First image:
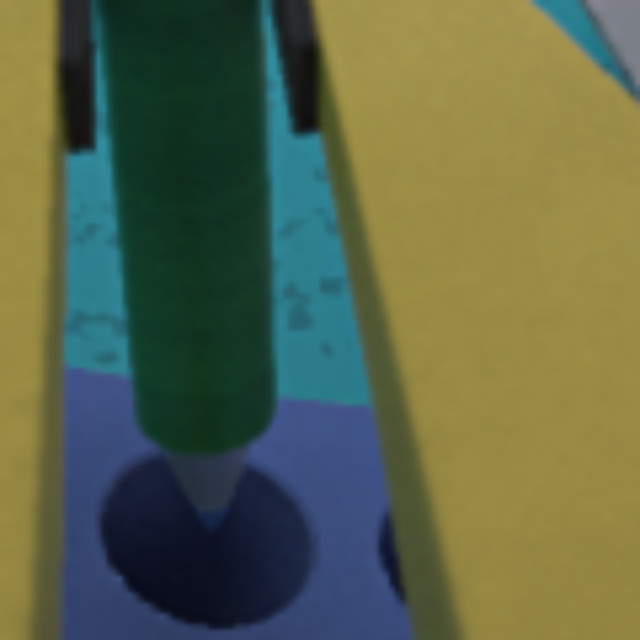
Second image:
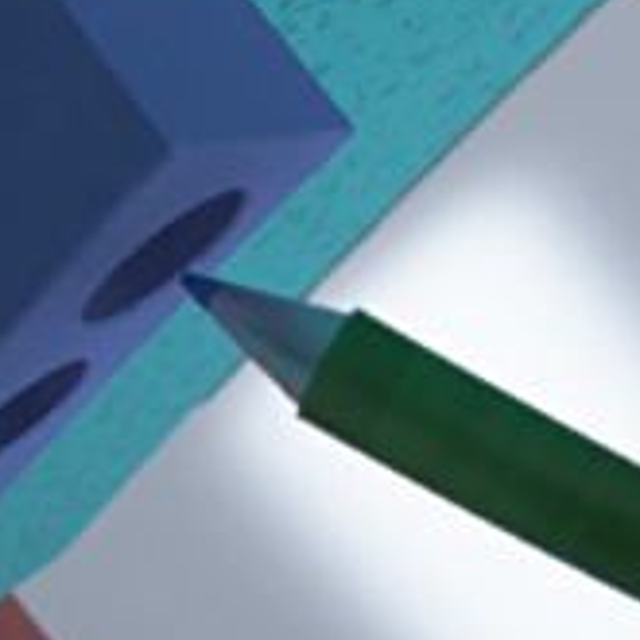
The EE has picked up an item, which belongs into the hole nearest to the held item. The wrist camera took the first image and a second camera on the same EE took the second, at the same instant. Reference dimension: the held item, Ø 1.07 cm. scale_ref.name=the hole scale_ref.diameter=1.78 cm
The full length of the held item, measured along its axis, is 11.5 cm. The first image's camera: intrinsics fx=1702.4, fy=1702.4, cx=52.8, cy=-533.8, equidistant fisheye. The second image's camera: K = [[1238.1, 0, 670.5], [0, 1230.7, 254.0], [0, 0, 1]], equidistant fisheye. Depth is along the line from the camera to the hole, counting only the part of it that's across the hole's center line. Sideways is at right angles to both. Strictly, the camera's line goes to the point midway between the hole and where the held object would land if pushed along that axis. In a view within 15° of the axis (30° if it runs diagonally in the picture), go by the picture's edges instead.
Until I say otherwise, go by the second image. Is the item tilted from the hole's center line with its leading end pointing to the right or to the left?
Left
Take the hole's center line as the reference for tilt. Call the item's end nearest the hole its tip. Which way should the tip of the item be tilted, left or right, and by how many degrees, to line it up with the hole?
Right, 21 degrees
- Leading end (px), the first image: (212, 524)
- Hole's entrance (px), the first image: (210, 534)
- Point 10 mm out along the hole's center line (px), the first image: (248, 470)
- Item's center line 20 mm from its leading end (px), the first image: (202, 352)
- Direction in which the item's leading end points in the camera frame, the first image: [0.09, 0.97, 0.23]
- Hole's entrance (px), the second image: (166, 261)
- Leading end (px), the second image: (182, 276)
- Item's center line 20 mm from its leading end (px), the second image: (387, 396)
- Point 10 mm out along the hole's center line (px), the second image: (238, 352)
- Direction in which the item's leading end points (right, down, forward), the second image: [-0.86, -0.49, -0.10]
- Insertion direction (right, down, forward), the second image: [-0.65, -0.76, -0.02]
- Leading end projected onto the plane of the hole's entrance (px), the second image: (167, 257)
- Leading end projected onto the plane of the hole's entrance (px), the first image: (204, 537)
